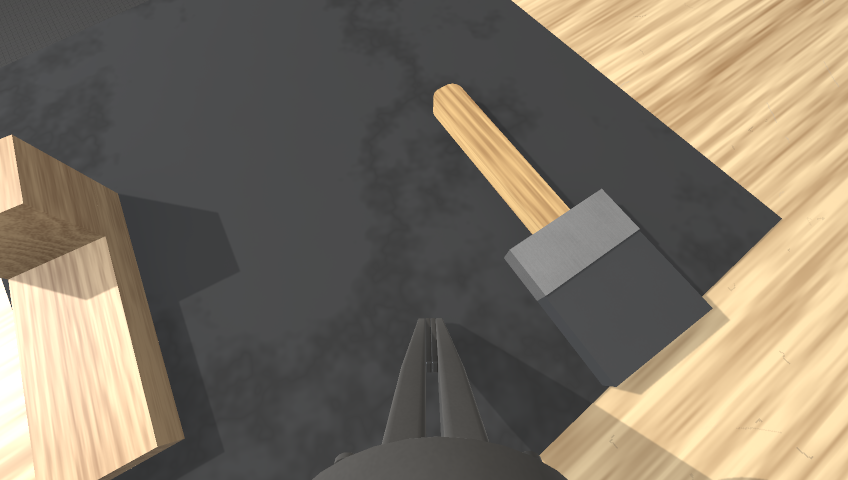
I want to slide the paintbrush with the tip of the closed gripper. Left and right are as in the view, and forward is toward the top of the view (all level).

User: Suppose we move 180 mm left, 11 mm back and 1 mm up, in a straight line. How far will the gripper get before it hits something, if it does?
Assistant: About 115 mm

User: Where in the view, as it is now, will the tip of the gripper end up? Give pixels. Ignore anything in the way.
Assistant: (29, 346)
